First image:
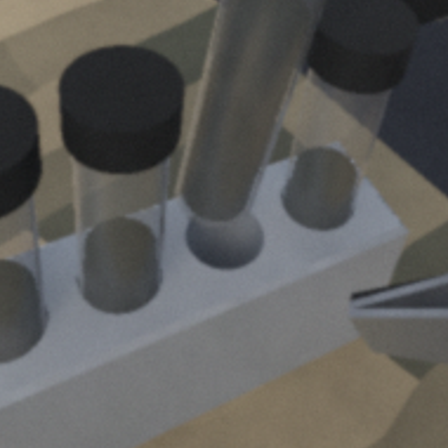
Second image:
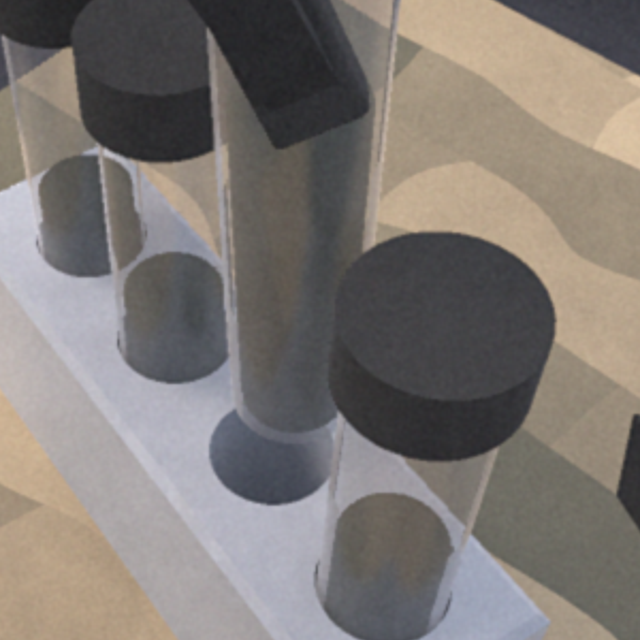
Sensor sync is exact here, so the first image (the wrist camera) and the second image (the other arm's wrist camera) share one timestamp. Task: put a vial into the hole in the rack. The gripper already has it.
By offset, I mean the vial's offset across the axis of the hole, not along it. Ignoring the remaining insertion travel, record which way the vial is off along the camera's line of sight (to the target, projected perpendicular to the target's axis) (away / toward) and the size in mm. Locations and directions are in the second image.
Away, 5 mm

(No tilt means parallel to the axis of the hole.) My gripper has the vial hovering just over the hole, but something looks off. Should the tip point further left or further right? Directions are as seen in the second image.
Further left.

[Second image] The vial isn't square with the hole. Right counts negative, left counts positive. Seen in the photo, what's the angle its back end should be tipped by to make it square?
-2°

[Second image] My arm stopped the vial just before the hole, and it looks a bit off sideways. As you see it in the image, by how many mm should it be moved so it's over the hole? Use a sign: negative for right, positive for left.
+3 mm

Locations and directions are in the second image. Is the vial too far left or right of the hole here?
right

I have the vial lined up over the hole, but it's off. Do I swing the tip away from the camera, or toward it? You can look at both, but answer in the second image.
Toward the camera.

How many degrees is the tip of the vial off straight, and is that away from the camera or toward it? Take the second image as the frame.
6°, away from the camera
